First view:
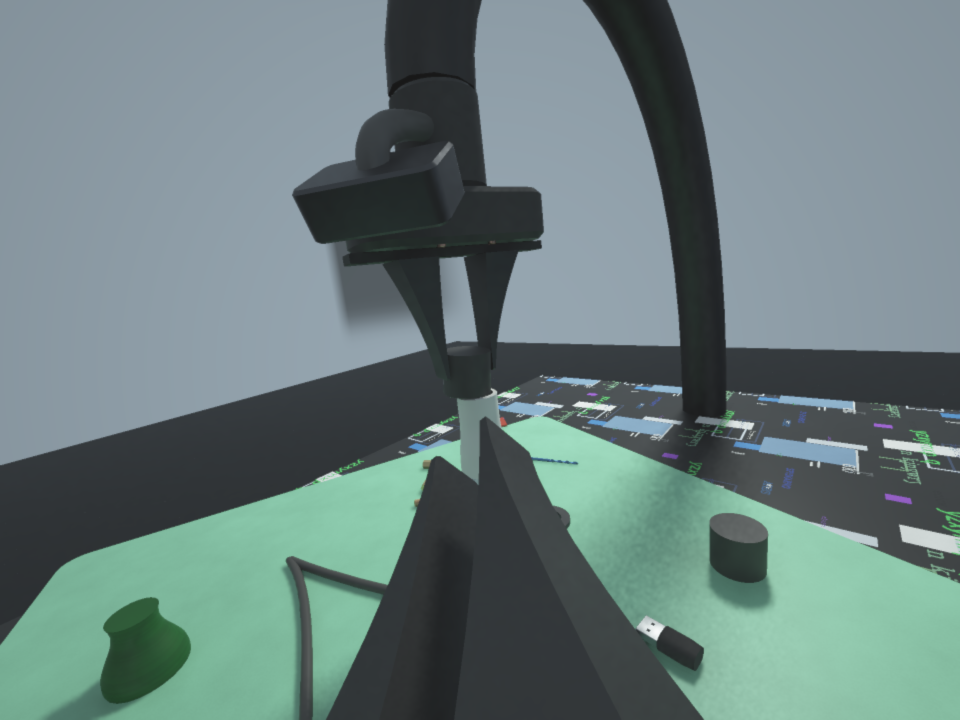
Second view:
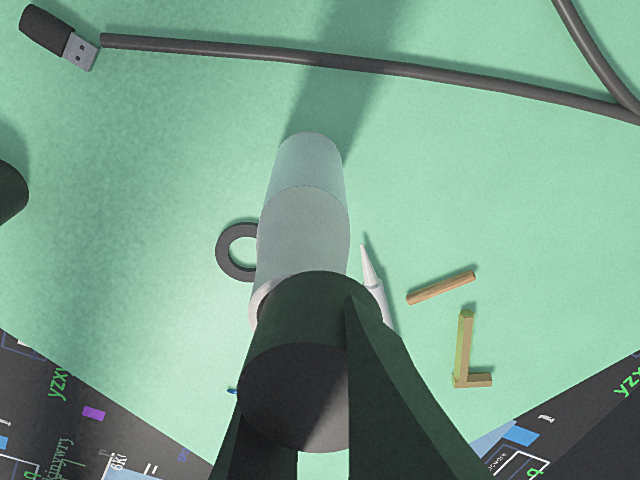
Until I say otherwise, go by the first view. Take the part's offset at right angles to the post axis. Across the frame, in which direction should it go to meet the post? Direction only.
right
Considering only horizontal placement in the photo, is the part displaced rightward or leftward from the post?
It's displaced leftward.
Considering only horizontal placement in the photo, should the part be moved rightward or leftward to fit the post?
It should be moved rightward.
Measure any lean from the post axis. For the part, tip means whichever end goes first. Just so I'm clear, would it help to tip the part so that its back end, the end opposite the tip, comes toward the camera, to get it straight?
No
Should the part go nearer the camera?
Yes
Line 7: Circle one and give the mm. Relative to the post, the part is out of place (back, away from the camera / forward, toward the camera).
Back, away from the camera, 2.0 mm
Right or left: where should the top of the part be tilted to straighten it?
left
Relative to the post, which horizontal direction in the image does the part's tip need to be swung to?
Right
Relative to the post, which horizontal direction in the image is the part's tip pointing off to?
Left
